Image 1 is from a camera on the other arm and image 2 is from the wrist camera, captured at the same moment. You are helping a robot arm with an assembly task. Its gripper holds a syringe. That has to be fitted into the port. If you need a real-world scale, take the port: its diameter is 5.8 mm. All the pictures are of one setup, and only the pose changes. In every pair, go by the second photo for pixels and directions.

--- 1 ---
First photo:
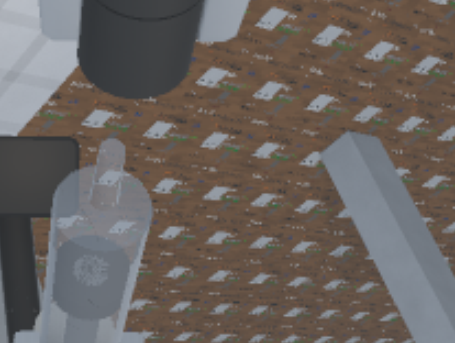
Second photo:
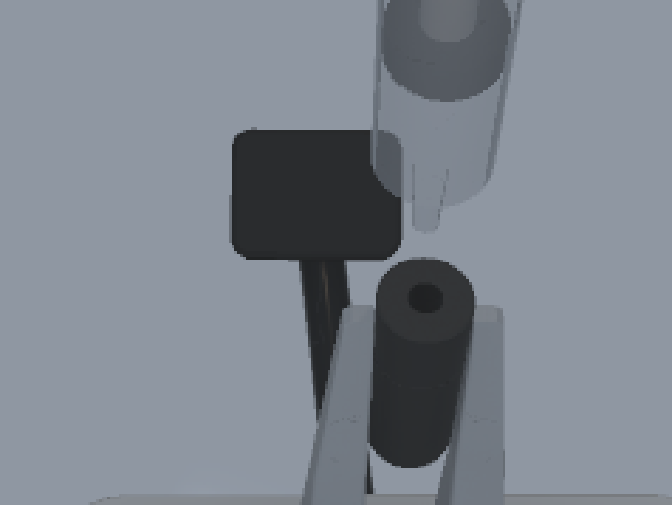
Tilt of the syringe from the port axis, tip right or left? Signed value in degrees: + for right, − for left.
+0.4
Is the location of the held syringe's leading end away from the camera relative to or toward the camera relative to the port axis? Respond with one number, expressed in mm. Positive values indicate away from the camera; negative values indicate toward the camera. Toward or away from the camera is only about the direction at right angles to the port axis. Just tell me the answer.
+0.9
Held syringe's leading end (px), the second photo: (425, 222)
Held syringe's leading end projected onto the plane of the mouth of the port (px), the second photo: (417, 292)
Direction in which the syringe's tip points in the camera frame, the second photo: [0.01, 0.56, 0.83]

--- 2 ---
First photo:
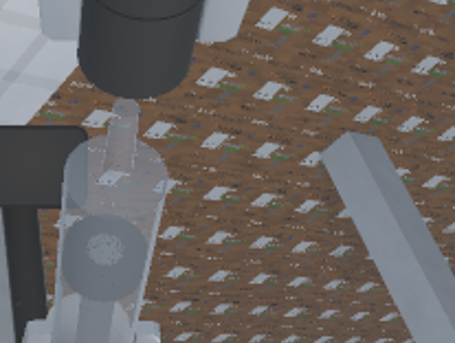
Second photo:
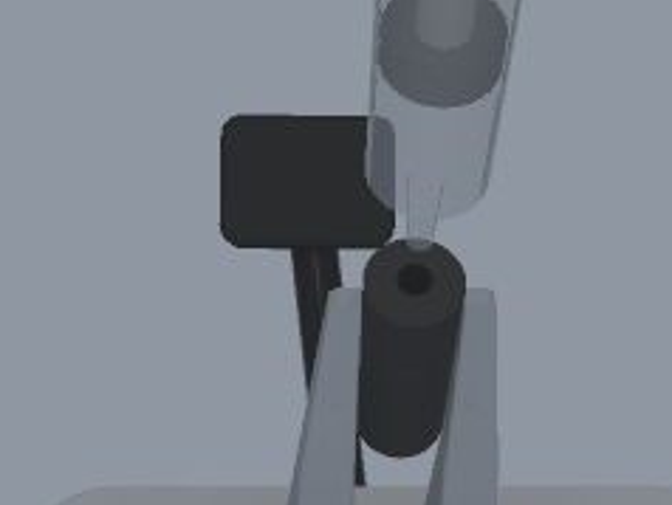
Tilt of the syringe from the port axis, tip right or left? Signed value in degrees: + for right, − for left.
0.0
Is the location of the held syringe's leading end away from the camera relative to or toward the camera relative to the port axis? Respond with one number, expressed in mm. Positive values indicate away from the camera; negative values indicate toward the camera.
0.0
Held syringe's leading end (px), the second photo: (419, 239)
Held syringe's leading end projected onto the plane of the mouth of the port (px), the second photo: (414, 279)
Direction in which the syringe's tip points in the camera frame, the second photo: [0.00, 0.60, 0.80]
